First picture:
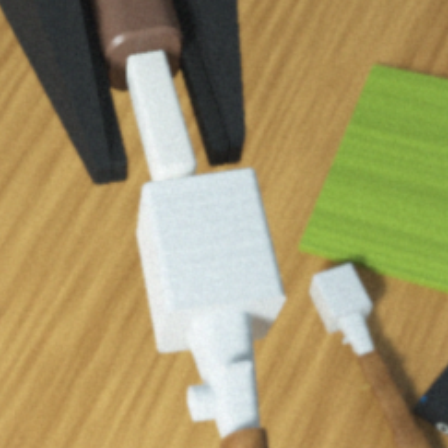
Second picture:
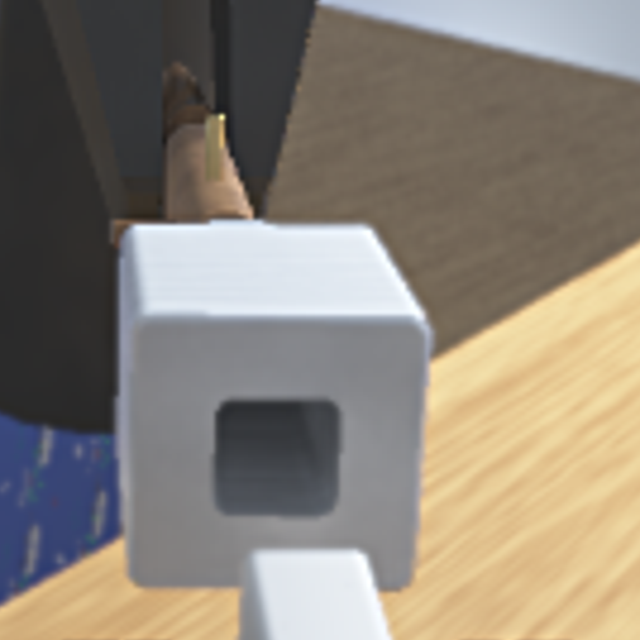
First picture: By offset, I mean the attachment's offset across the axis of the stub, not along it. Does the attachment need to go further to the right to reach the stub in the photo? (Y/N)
N

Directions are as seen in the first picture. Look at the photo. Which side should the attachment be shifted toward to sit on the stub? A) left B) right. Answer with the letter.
A

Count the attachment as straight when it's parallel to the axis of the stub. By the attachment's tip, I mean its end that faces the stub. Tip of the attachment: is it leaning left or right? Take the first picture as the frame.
Right.

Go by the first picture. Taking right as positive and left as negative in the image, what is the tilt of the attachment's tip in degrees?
3.2°

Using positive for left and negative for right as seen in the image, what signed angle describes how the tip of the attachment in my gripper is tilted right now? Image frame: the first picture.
-3.2°

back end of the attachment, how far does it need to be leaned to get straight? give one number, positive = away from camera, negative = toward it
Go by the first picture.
-7.6°

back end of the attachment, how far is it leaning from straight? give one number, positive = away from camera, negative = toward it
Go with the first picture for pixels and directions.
+7.6°

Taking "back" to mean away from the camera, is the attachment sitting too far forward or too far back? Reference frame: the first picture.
too far forward

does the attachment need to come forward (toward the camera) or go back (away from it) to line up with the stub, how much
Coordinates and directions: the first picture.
back, 3.0 mm

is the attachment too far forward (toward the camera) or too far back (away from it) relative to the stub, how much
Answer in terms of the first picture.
too far forward, 3.0 mm
